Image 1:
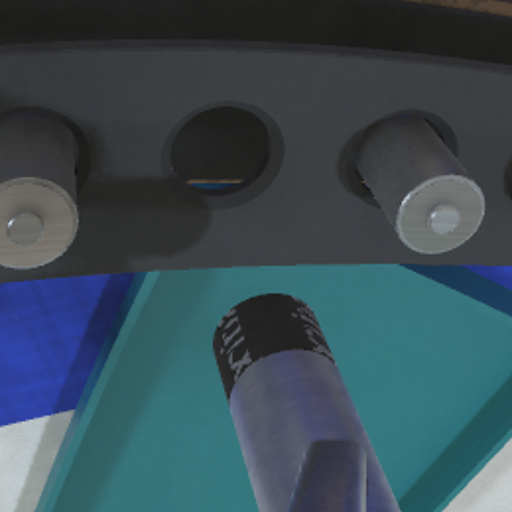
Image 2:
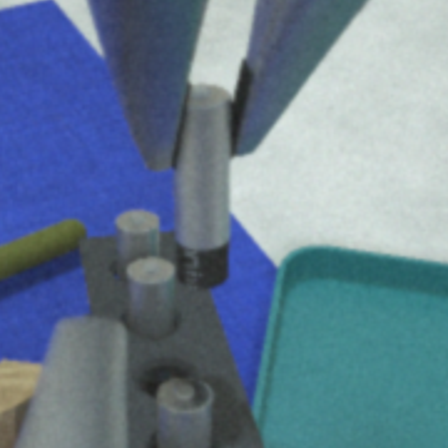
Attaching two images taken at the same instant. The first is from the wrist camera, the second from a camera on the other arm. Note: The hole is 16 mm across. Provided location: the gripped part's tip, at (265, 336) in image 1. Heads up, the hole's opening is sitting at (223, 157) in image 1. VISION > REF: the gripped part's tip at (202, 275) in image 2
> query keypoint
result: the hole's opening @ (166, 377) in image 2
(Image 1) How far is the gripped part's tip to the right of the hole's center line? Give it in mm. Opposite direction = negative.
-3.0

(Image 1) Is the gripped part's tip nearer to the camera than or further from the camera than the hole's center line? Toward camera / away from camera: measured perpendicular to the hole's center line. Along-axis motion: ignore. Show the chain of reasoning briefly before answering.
Image 1: tip at (265, 336), hole at (223, 157)
Image 2: tip at (202, 275), hole at (166, 377)
Let g be the gap along the axis, d the offset away from image 1's camera, and s the offset to the right in image 1
s ≈ -3.0 mm
In image 1 it looks 24.3 mm out along the axis: 0.48 g + 0.87 d + 0.02 s = 24.3
In image 2 it looks 27.4 mm out along the axis: 0.79 g + 0.32 d + 0.52 s = 27.4
Solving: g = 32.6 mm, d = 10.0 mm
=> Further

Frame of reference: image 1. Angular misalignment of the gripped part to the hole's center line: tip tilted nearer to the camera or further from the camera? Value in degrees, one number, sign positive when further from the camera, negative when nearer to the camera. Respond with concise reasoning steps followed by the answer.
Tip at (265, 336)
20 mm back along its center line: (301, 437)
If it were straight, that would be at (302, 442)
The difference has a component of 4.7 px nearer to the camera
At about 5.65 px/mm, that's 4.7 / 5.65 = 0.8 mm
Its rear end leans asin(0.8 / 20) = 2° that way, so its tip points further from the camera
=> 2
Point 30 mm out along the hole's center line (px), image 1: (262, 262)
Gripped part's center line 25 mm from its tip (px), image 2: (201, 191)
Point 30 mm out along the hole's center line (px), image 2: (166, 289)
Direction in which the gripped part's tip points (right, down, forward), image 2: [0.04, 0.73, 0.68]
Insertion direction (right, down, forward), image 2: [0.00, 0.74, 0.67]
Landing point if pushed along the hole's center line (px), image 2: (199, 372)
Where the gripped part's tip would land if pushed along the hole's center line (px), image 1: (222, 211)

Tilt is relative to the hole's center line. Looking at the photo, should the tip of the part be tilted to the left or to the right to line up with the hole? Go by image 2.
To the left.

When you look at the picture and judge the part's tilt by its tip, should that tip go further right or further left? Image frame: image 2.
The tip should go further left.
